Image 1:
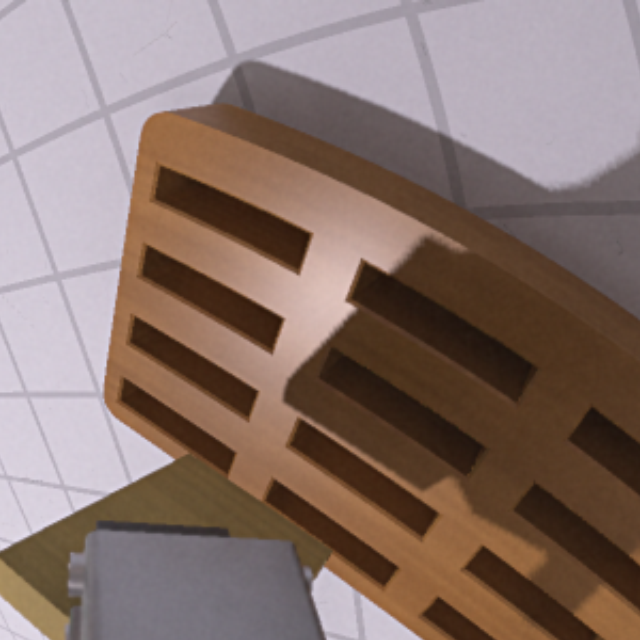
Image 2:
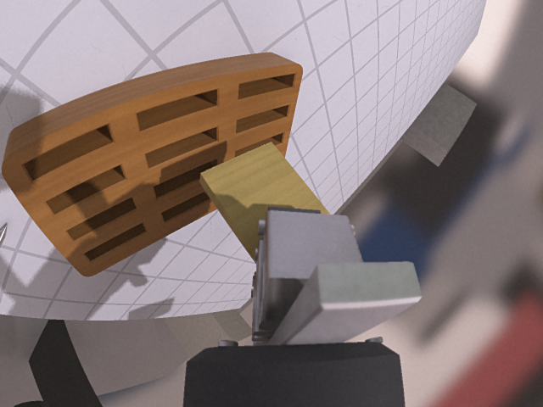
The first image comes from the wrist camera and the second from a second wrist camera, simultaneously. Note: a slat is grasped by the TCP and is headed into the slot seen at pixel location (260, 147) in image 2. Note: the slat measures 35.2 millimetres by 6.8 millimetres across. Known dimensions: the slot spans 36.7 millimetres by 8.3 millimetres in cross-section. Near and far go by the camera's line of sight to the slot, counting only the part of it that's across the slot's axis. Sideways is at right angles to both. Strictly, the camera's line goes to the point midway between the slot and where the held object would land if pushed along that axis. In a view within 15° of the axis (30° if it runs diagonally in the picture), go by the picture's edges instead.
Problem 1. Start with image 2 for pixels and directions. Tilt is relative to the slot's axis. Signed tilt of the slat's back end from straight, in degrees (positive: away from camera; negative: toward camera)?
+13°
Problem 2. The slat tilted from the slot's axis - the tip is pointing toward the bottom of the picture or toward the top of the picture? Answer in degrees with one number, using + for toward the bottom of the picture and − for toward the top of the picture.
-10
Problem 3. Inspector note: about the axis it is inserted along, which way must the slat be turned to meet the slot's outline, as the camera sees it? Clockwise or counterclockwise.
clockwise
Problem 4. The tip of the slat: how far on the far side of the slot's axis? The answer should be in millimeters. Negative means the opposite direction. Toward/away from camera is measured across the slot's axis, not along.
-40.1
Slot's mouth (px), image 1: [206, 295]
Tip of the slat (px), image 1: [253, 513]
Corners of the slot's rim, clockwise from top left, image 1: [144, 245], [281, 319], [270, 351], [139, 276]
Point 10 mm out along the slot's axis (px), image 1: [178, 310]
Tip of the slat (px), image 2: [236, 160]
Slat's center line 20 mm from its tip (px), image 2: [264, 197]
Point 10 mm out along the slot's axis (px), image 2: [271, 156]
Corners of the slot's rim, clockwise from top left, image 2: [235, 151], [284, 133], [282, 143], [235, 163]
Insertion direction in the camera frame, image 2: [-0.66, -0.61, 0.44]
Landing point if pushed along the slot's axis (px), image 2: [207, 133]
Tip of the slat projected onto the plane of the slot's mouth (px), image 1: [309, 455]
